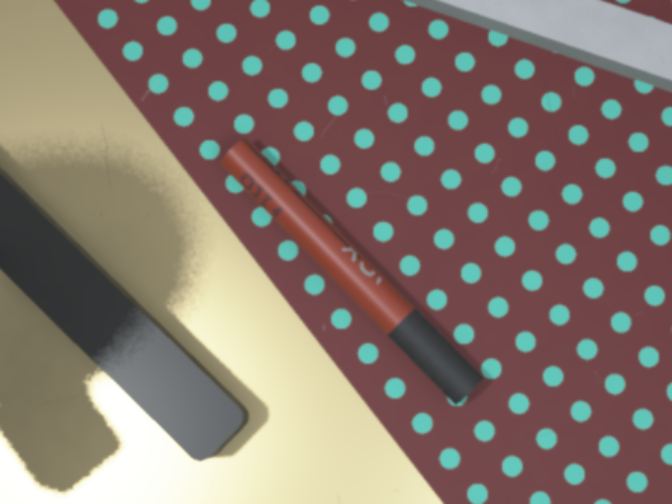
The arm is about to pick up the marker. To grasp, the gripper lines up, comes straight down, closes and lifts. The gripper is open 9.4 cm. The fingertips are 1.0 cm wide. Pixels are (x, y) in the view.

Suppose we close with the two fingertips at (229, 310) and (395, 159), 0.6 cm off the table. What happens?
It's held firmly, and lifts cleanly.
